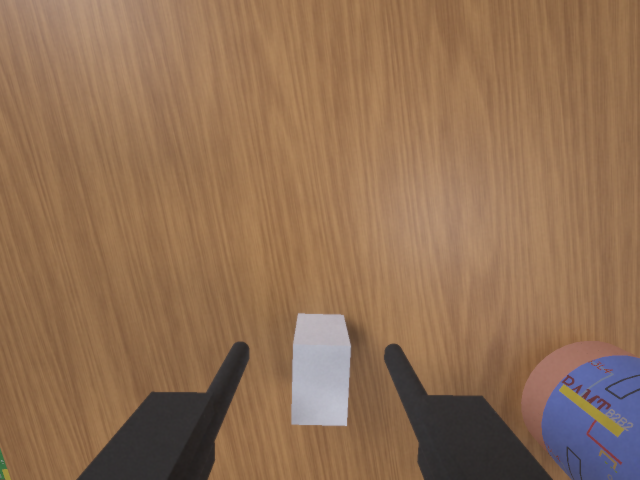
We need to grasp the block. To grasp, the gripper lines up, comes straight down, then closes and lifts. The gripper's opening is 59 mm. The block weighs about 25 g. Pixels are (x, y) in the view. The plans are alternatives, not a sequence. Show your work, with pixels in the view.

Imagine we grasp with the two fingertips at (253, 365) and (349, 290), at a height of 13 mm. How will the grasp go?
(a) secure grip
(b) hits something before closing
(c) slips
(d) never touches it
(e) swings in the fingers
Way in: clear.
The fingers overlap it by 20 mm from their tips.
They meet a corner or a slope.
That's too steep for friction to hold.
Answer: c

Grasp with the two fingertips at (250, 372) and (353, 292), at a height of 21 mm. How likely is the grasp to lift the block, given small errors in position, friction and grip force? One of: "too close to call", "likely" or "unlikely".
Way in: clear.
The fingers overlap it by 12 mm from their tips.
They meet a corner or a slope.
That's too steep for friction to hold.
Answer: unlikely

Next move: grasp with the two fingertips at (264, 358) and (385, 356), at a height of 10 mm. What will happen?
Way in: clear.
The fingers overlap it by 23 mm from their tips.
Width at the pads: 23 mm
Once gripped, the pads press on it head-on.
Weight: about 25 g
Center of mass: (320, 364), 1 mm horizontally from the middle of where it's gripped
The pads can hold that.
Answer: It's held firmly, and lifts cleanly.

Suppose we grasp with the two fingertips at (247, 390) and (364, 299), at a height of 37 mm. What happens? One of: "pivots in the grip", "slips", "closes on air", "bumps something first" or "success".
Way in: clear.
Between the pads: nothing. They close 4 mm short of it.
Answer: closes on air

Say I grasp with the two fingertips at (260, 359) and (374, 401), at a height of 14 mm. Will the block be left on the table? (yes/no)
Way in: clear.
The fingers overlap it by 19 mm from their tips.
Width at the pads: 25 mm
Once gripped, the pads press on it about 20° from head-on.
Weight: about 25 g
Center of mass: (320, 364), 11 mm horizontally from the middle of where it's gripped
The pads can hold that.
Answer: no

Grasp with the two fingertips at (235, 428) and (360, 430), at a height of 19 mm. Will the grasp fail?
Way in: clear.
Between the pads: nothing. They close 8 mm to the side of it.
Answer: Yes
